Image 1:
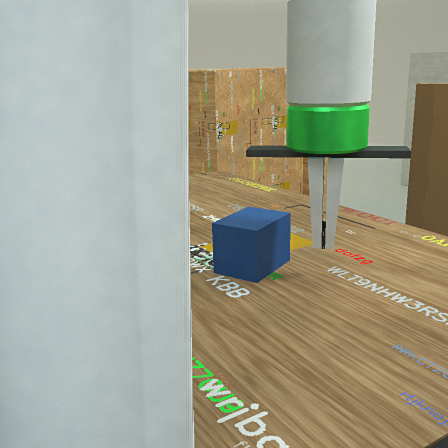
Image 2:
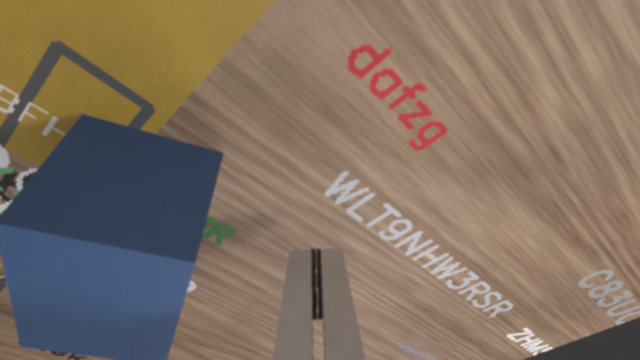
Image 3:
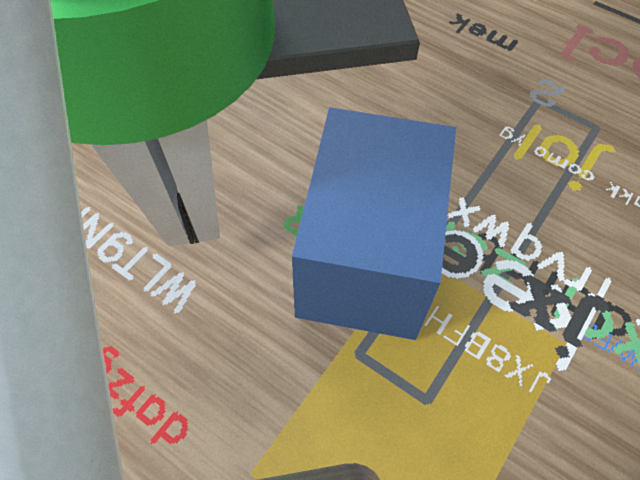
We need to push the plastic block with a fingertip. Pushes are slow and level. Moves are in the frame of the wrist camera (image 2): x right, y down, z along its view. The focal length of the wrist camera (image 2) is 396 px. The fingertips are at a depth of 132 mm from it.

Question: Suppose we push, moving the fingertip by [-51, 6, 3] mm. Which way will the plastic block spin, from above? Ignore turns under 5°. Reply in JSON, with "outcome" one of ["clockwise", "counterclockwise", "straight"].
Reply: {"outcome": "clockwise"}

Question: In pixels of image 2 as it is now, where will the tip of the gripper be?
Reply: [168, 269]

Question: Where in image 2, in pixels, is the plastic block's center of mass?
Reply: [125, 246]

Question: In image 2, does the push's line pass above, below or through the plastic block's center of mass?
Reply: Below it
